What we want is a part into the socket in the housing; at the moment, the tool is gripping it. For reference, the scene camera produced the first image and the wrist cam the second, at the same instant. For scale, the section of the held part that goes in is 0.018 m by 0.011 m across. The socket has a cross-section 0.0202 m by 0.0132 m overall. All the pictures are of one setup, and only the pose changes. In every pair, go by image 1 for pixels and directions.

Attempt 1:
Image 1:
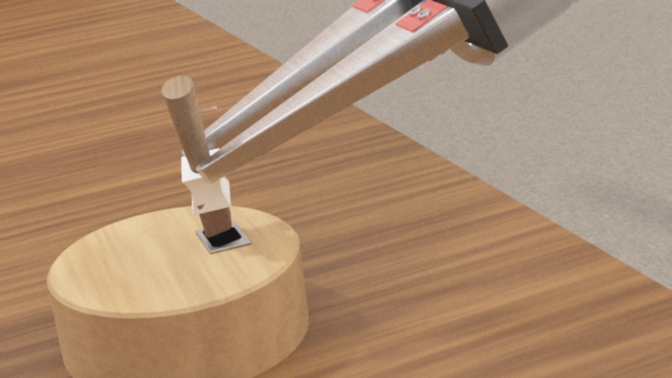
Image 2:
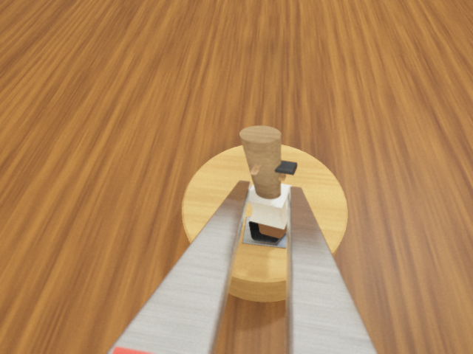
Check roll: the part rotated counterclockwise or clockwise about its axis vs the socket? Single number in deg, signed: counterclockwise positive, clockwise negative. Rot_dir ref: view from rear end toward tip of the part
-15
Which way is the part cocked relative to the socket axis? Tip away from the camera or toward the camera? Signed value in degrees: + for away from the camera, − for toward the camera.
10
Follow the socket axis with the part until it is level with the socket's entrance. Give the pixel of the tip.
(219, 231)

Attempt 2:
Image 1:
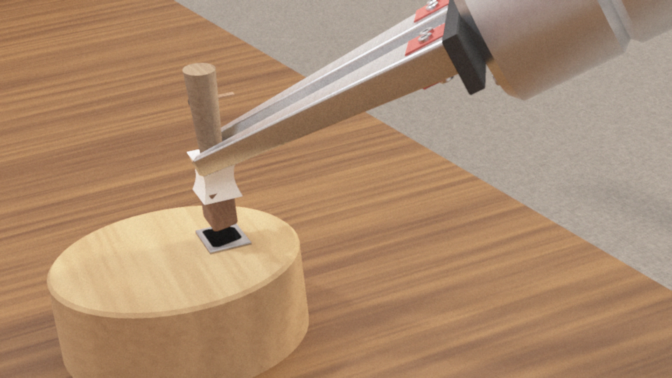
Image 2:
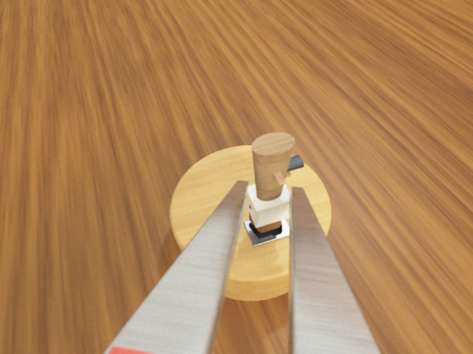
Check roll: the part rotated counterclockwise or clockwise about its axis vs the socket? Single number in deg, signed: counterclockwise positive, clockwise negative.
0
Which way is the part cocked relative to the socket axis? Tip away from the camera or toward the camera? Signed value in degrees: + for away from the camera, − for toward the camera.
0
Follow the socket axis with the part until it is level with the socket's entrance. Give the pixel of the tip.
(223, 236)

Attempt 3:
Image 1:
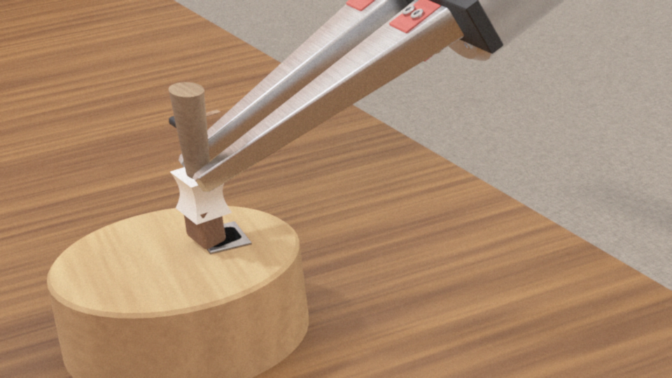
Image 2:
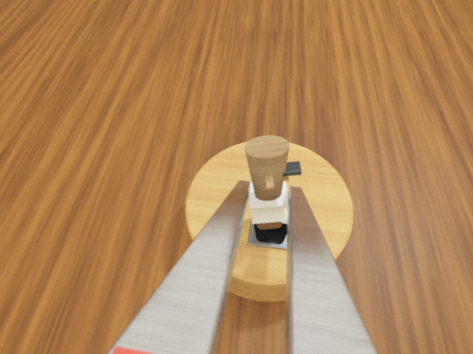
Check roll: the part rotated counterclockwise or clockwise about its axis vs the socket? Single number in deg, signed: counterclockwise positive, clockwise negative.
11
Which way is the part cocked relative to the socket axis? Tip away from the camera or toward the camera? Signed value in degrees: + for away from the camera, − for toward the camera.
3
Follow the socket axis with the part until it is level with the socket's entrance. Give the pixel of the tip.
(208, 240)

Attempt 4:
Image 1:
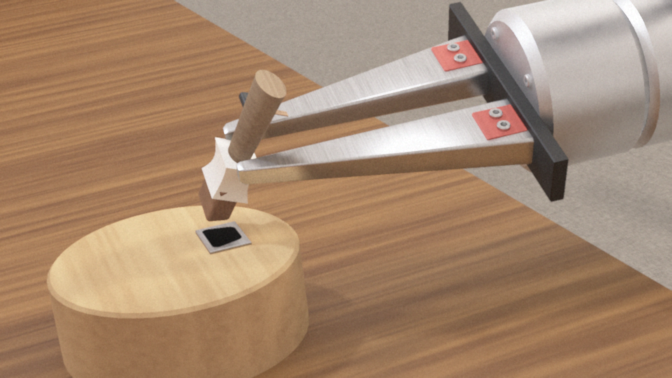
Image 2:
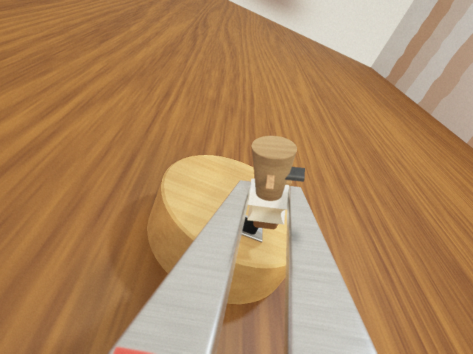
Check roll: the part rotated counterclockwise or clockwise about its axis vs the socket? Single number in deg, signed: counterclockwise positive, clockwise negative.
0
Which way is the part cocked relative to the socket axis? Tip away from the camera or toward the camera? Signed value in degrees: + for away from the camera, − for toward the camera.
17
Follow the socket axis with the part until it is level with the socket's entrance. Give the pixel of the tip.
(216, 226)

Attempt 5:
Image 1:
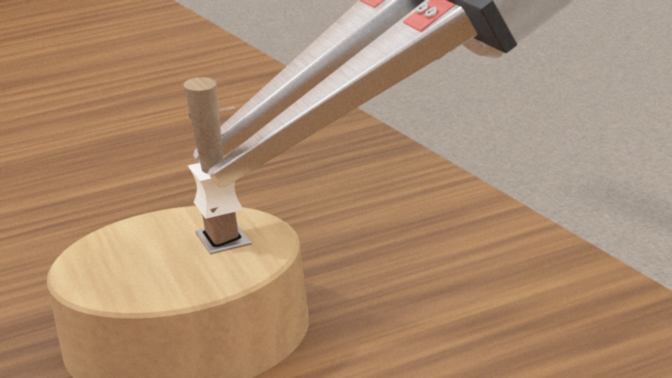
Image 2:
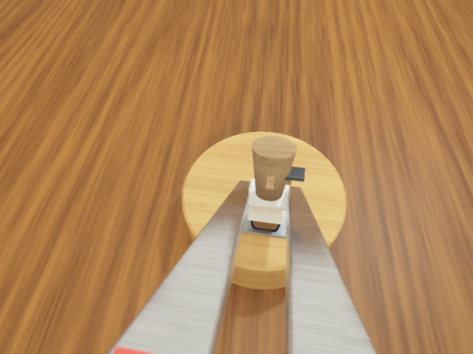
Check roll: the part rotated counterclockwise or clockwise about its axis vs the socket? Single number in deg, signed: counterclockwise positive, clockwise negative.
0
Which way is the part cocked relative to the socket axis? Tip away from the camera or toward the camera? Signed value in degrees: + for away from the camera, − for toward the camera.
0
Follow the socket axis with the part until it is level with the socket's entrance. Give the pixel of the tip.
(222, 235)
